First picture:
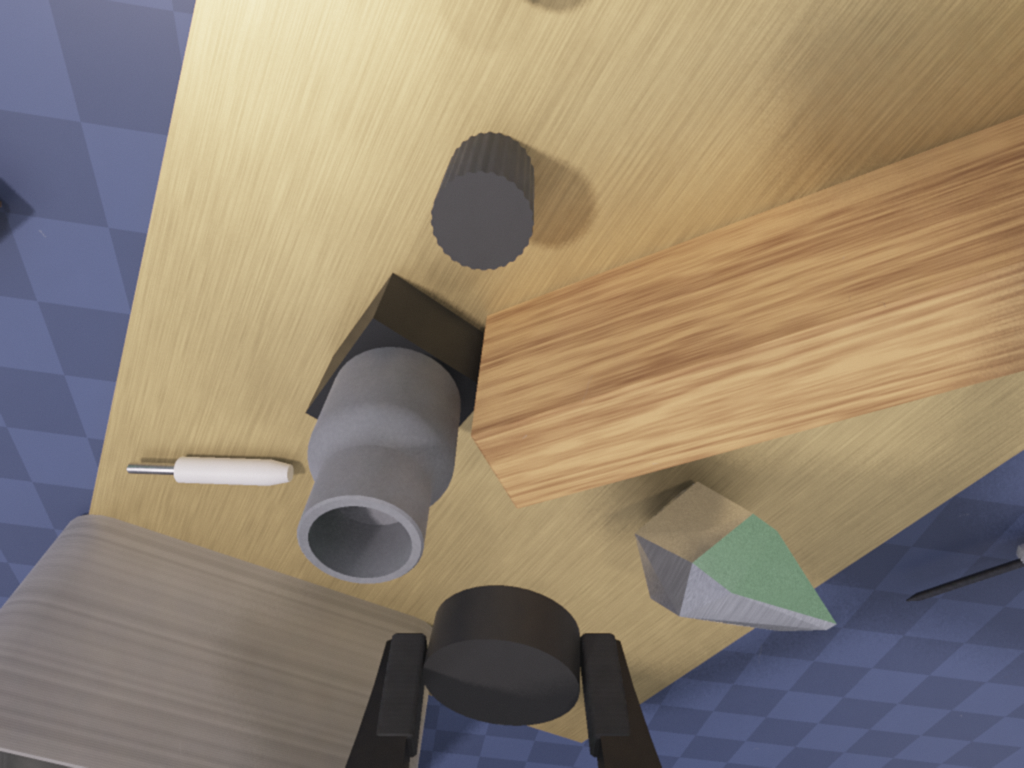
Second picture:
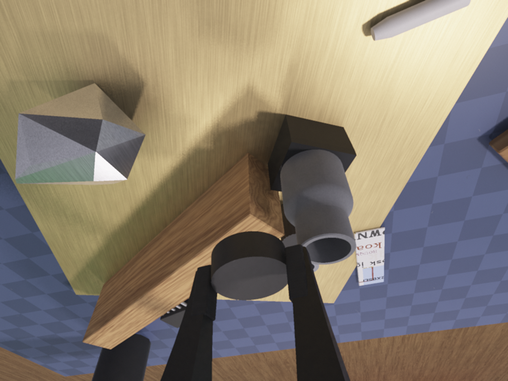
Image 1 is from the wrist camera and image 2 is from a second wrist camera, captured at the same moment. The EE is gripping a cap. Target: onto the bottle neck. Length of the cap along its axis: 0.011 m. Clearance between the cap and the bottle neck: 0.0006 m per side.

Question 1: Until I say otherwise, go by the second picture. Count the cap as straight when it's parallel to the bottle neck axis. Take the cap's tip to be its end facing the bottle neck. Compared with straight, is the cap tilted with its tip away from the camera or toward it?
It's tilted with its tip away from the camera.
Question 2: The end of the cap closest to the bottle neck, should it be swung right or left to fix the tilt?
It should be swung right.
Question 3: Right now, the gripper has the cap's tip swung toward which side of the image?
Left
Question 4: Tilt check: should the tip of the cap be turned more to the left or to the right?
right
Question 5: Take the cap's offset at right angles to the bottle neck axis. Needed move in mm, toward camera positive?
-11.3 mm
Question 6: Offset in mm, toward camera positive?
11.3 mm
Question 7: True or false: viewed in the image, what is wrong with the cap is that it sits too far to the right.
False
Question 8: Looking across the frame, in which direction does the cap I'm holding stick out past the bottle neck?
To the left.
